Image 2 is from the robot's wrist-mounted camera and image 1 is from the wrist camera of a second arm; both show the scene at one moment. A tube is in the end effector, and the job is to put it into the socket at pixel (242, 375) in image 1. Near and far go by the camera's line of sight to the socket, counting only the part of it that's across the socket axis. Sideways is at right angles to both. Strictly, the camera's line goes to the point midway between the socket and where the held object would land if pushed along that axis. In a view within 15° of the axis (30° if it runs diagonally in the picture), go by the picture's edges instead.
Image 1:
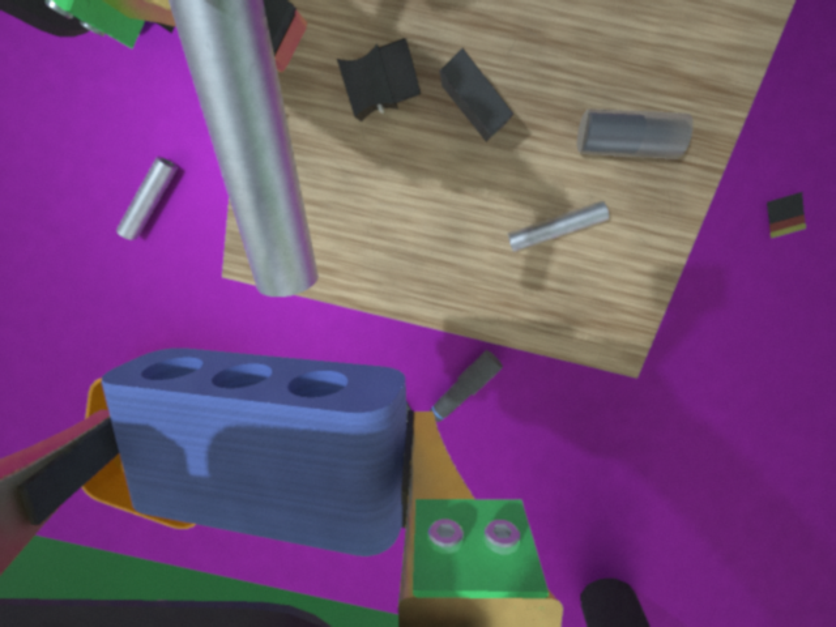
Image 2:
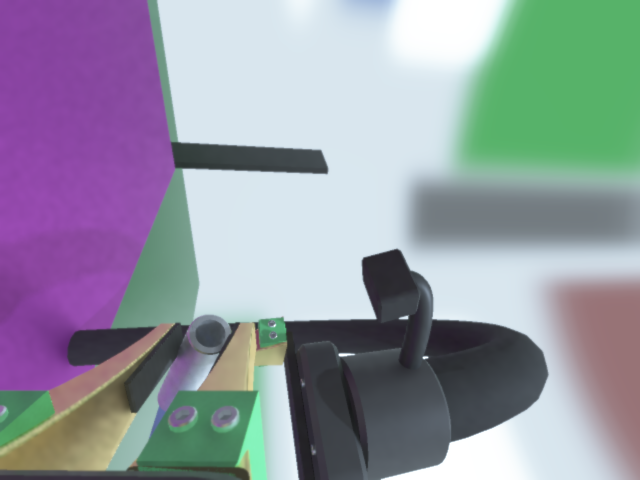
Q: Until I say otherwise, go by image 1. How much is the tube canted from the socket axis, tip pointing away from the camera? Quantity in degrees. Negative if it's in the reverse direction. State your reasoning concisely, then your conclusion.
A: If it were straight, the tube would be seen about 78° from end-on
It's seen about 61° from end-on
Its rear end leans 78 - 61 = 17° closer to the camera, so its tip points farther from the camera
=> 17
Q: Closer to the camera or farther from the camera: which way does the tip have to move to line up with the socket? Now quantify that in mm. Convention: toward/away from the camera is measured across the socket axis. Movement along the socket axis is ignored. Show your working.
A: Image 1: tip at [287, 280], socket at [242, 375]
Image 2: tip at [174, 395], socket at [175, 445]
Let g be the gap along the axis, d the offset away from image 1's camera, and s the offset to the right in image 1
s ≈ 13.6 mm
In image 1 it looks 20.9 mm out along the axis: 0.92 g + 0.4 d - 0.02 s = 20.9
In image 2 it looks 11.9 mm across the axis (right is positive): -0.95 d + 0.3 s = 11.9
Solving: g = 26.6 mm, d = -8.2 mm
=> 8.2 mm farther
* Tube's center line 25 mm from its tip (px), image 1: [261, 177]
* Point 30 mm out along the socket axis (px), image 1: [226, 264]
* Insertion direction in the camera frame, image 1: [0.01, 0.96, 0.30]
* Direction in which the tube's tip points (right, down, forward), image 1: [0.04, 0.81, 0.58]
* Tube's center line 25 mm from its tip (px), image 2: [185, 377]
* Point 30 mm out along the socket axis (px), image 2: [164, 432]
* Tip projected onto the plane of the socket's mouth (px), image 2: [182, 411]
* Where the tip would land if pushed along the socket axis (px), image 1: [297, 379]
